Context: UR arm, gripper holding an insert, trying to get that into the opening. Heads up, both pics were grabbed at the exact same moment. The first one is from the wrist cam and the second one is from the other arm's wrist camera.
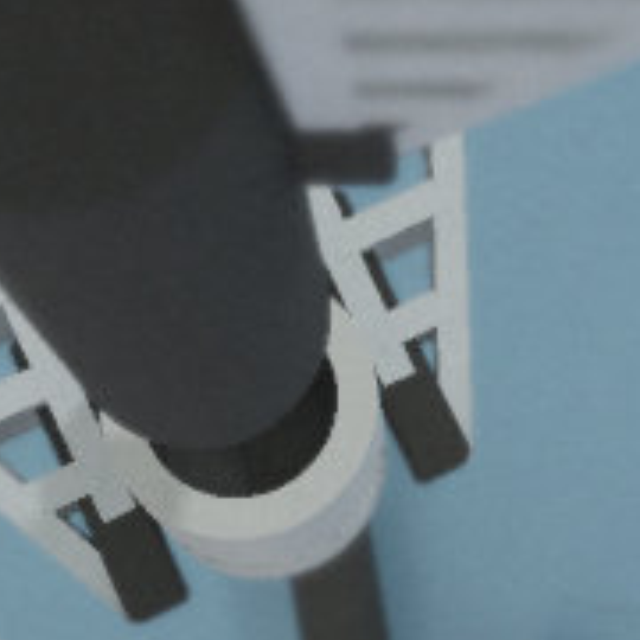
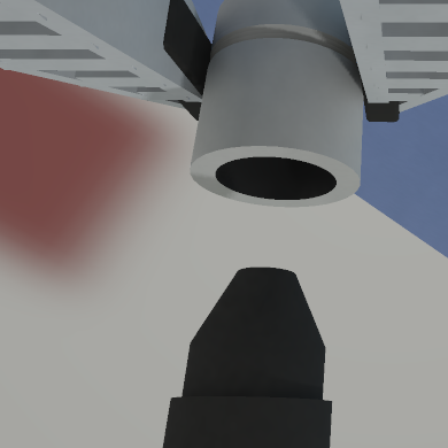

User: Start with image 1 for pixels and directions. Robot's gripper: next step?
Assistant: It's lined up and straight, so push it straight in.
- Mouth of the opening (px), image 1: (239, 399)
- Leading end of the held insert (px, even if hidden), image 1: (222, 364)
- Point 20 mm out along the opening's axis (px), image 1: (205, 330)
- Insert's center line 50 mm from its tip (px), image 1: (89, 88)
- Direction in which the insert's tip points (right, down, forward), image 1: [0.01, 0.34, 0.94]
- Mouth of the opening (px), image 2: (276, 180)
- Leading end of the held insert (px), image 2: (266, 273)
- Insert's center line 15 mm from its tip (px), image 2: (250, 425)
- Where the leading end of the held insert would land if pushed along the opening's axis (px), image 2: (276, 180)
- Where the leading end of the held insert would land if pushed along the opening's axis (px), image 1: (239, 400)
